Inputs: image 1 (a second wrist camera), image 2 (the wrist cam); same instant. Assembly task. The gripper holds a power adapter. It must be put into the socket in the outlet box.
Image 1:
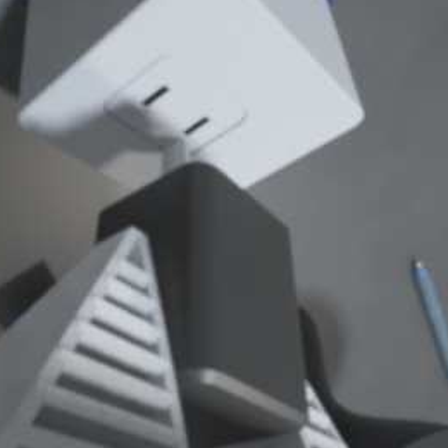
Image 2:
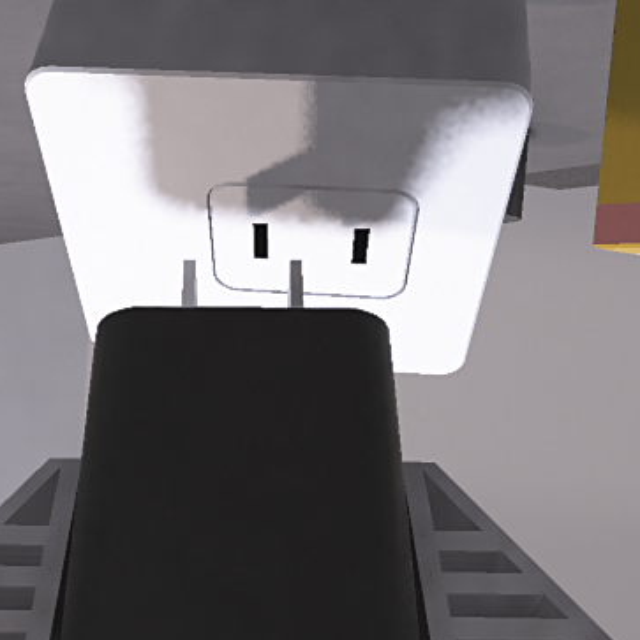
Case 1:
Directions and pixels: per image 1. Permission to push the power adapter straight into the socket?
Not yet. Tilt the power adapter's tail end 5° right and 3° away from the camera, pivoting on its tip. Shift the power adapter 3 mm left and 8 mm towards the camera. Then guide it straight in.
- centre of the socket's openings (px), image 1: (176, 111)
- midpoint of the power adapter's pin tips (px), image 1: (195, 162)
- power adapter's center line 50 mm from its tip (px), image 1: (194, 389)
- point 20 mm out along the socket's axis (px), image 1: (183, 188)
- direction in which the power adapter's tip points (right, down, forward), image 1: [0.03, -0.82, 0.57]
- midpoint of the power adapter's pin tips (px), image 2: (242, 274)
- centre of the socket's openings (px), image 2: (310, 244)
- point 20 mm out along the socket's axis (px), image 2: (298, 372)
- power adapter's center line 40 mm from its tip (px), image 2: (239, 573)
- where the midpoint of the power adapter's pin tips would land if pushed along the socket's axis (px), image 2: (249, 227)
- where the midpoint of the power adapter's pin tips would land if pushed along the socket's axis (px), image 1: (192, 134)
